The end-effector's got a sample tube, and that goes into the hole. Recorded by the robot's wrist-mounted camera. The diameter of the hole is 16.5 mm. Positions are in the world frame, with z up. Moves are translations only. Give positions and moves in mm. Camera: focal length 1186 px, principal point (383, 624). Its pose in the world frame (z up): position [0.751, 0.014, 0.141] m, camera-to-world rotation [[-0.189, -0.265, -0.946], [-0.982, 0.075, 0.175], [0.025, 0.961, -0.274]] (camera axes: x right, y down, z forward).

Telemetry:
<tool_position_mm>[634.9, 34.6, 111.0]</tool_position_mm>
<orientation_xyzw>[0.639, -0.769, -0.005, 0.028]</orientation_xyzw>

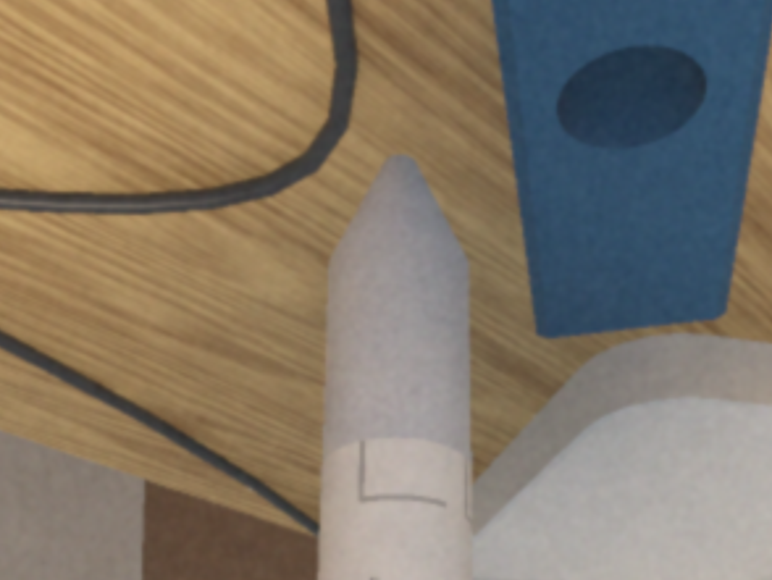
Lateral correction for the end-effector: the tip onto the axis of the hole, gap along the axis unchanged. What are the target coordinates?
[638.3, 7.7, 111.0]
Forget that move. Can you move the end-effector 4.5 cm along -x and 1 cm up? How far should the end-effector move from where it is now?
[-45.0, 0.0, 10.0]
